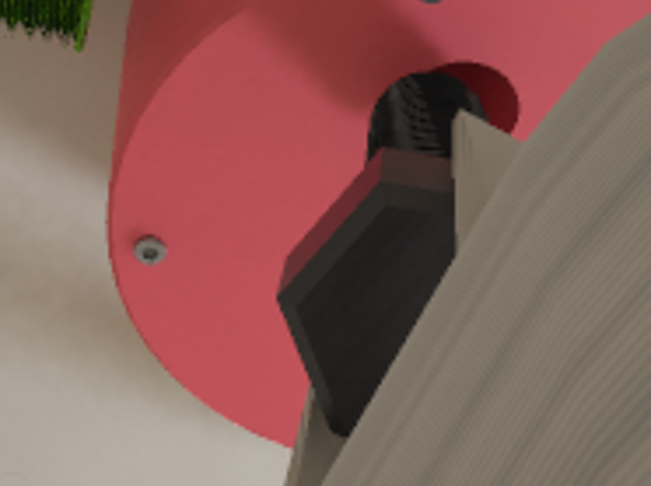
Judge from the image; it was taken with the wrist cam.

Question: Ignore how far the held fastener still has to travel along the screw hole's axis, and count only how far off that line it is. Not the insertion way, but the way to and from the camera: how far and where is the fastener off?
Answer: 2 mm too close to the camera

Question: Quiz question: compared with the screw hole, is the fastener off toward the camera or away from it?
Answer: Toward it

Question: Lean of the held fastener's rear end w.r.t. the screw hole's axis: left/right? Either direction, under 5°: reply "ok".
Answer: ok

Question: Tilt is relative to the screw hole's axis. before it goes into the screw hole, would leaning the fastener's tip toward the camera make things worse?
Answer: no

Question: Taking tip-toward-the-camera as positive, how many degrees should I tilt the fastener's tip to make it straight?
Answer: 21 degrees

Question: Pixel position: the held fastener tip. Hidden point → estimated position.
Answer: (428, 126)

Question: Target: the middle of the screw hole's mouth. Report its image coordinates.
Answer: (460, 112)

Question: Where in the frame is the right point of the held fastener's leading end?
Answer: (481, 117)

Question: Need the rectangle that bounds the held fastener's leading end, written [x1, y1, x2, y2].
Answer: [374, 73, 482, 178]

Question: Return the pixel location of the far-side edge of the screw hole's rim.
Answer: (467, 160)

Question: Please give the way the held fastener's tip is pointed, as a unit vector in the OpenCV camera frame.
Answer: [0.02, -0.34, 0.94]

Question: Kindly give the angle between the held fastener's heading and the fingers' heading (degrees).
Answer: 0°

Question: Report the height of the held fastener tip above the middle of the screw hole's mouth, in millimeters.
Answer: 5 mm

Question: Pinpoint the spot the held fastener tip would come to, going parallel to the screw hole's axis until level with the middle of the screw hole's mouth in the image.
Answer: (425, 110)

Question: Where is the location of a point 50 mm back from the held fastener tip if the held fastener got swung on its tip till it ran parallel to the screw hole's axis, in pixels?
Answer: (459, 324)
